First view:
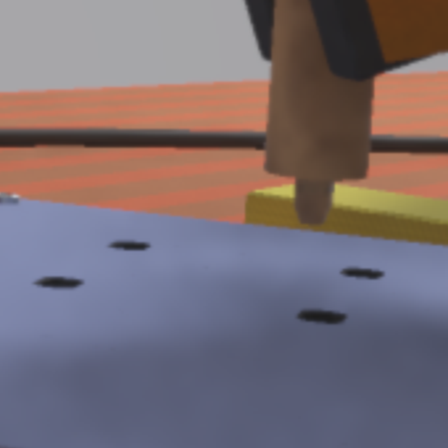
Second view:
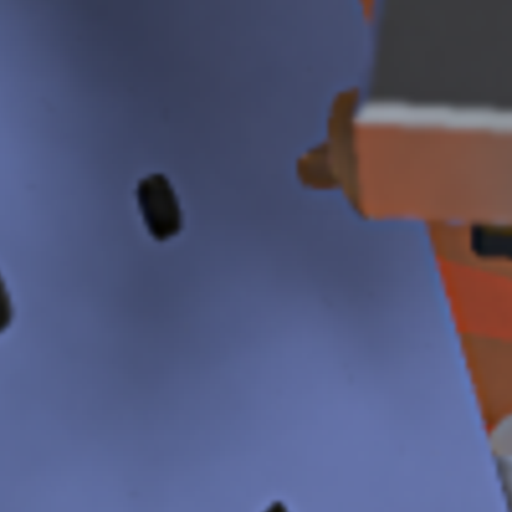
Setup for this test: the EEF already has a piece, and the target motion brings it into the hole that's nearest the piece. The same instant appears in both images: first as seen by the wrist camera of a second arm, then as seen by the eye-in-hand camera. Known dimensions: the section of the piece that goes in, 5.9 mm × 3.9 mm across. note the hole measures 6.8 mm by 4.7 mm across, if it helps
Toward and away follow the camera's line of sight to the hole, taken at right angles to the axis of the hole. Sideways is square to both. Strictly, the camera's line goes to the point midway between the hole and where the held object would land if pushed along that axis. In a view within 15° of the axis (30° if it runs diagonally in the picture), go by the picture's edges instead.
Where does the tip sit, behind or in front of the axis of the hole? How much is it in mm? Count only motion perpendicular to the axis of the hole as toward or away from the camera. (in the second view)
6.7 mm behind
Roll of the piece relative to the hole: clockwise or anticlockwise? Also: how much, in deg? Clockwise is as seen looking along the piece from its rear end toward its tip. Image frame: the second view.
Unclear from this view: somewhere between 26 degrees clockwise and 9 degrees anticlockwise. I'd look again from closer, or from another side.
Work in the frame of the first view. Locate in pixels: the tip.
x=311, y=222
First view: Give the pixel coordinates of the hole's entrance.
x=321, y=316
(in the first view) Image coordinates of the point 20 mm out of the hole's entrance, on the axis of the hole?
x=334, y=144
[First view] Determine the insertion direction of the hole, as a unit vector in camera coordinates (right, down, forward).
[-0.05, 1.00, 0.08]
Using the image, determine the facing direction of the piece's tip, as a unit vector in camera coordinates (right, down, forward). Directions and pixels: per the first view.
[-0.05, 1.00, 0.08]
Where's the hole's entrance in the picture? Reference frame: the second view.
x=159, y=207
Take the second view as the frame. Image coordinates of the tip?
x=304, y=171
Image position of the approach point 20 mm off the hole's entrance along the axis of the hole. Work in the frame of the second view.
x=361, y=154
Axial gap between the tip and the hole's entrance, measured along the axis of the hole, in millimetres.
11.7 mm
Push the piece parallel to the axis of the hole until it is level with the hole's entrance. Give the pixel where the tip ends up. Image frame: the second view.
x=192, y=201
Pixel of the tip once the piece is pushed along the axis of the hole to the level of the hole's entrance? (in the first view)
x=304, y=326
